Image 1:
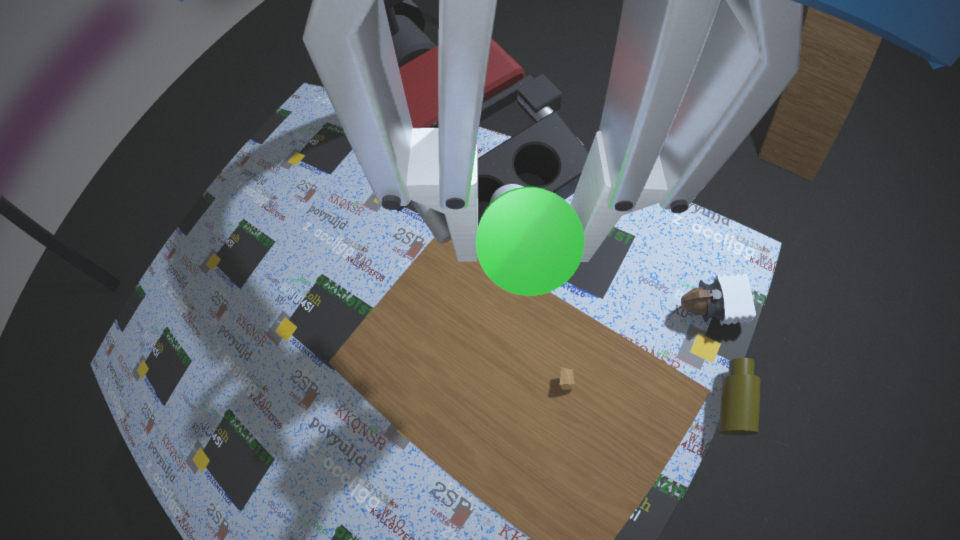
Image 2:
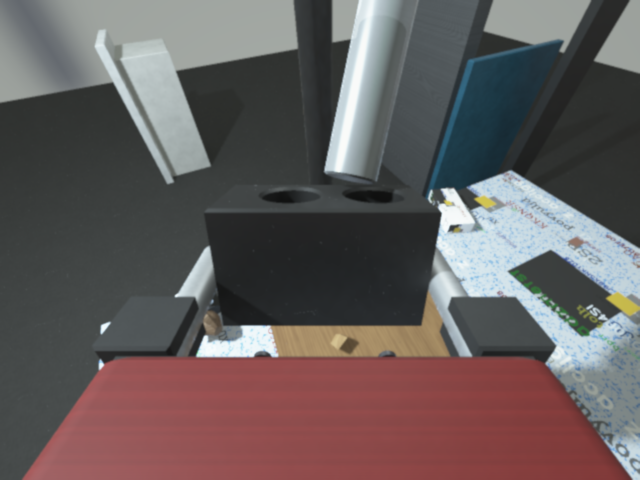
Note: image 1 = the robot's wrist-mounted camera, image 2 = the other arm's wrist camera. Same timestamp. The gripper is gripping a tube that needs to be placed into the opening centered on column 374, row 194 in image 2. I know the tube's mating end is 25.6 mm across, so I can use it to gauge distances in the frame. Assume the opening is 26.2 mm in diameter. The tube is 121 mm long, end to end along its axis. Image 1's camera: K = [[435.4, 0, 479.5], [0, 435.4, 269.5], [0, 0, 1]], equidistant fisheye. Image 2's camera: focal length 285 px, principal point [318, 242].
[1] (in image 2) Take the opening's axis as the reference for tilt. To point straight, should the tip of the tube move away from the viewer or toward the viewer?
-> away
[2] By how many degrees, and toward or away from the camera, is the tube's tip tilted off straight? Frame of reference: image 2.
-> 17 degrees, toward the camera.
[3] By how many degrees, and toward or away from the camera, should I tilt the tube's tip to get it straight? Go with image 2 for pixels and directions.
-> 17 degrees, away from the camera.
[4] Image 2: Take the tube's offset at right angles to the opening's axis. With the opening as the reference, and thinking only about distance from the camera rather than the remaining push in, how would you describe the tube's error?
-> Further from the camera than the target
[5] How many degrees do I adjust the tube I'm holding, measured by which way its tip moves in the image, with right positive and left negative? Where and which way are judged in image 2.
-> 9°
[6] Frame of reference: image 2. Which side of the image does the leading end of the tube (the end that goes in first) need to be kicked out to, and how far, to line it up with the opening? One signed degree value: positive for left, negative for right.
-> -9°
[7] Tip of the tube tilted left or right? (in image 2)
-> Left
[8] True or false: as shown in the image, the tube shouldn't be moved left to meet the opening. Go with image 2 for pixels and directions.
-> True
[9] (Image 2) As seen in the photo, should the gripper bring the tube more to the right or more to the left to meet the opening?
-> It should bring it more to the right.
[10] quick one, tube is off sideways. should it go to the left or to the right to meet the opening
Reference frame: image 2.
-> to the right
